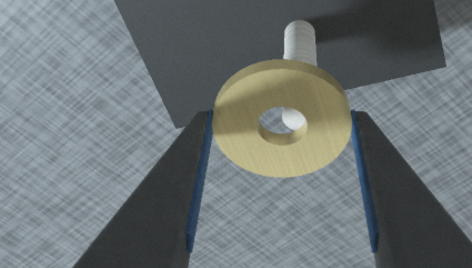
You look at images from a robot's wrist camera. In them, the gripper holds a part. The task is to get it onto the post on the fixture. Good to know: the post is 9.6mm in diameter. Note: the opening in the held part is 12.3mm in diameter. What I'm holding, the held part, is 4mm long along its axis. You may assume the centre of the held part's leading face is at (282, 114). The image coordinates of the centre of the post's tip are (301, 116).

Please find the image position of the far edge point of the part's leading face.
(282, 165)
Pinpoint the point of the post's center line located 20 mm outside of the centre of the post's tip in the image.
(301, 173)
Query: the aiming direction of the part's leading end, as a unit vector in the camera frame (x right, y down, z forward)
[0.00, -0.48, 0.88]
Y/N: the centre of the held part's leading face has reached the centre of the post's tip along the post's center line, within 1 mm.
yes
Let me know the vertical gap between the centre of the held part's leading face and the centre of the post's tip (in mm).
0.8 mm
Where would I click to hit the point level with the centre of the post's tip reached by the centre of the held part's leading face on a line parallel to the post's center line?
(282, 113)
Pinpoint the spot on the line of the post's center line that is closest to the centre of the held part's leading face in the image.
(301, 118)
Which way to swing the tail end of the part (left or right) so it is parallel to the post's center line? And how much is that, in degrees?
left, 1°
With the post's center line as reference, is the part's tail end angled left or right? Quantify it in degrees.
right, 1°
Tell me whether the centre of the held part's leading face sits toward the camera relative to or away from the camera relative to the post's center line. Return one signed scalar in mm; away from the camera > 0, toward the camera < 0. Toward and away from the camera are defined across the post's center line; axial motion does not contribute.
-0.9
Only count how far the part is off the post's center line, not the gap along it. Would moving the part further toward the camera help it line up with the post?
No
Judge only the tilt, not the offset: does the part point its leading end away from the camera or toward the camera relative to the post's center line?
toward
